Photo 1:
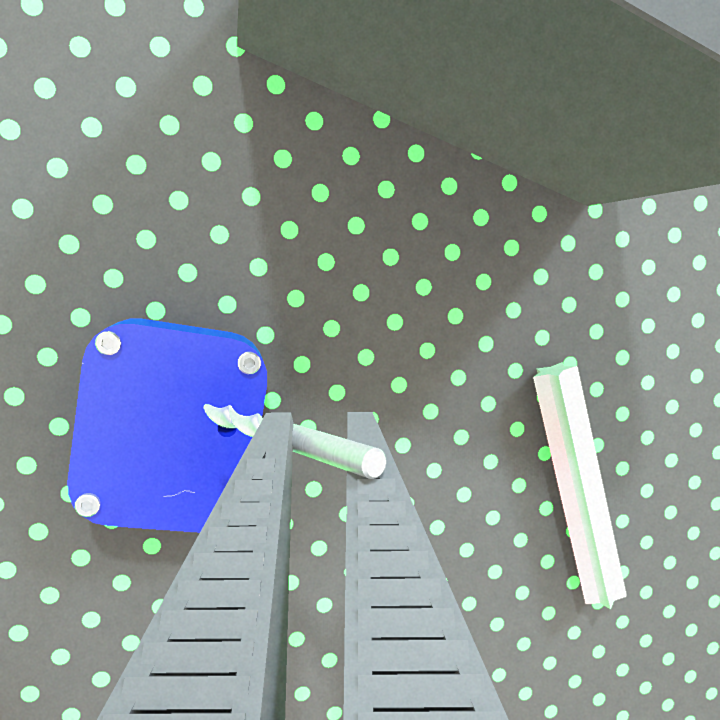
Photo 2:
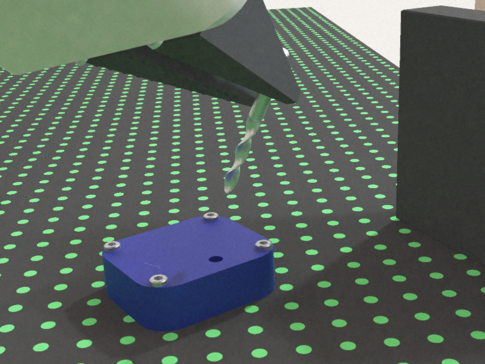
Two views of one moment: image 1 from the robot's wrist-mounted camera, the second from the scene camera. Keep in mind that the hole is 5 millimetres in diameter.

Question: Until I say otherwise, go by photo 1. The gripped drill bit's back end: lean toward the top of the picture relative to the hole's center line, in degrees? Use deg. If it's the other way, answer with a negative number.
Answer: 2
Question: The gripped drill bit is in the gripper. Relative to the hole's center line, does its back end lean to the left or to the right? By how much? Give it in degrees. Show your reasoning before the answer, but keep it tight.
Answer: Leading end at x=211, y=411
50 mm back along its center line: x=352, y=456
If it were straight, that would be at x=204, y=492
The difference has a component of 152.1 px to the right
At about 6.64 px/mm, that's 152.1 / 6.64 = 22.9 mm
Its back end leans asin(22.9 / 50) = 27° that way, so its leading end points to the left
Final answer: right, 27°
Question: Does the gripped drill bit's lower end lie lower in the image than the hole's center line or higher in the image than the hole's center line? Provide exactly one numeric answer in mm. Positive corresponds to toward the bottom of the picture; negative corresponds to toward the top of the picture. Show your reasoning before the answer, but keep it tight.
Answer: Leading end at x=211, y=411, hole at x=227, y=428
Gap along the axis ≈ 21.8 mm
Pushed straight in, it lands at x=213, y=391
Its miss has a component of 37.1 px toward the top of the picture
Scale that way ≈ 3.74 px/mm
Offset = 37.1 / 3.74 = 9.9 mm
Final answer: -9.9
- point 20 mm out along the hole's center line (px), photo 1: x=227, y=450
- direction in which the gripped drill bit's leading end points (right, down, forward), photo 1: [-0.64, -0.08, 0.76]
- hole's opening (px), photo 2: x=215, y=259
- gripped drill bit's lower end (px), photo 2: x=227, y=189
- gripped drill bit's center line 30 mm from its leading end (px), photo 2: x=254, y=119
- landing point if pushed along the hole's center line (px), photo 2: x=230, y=247
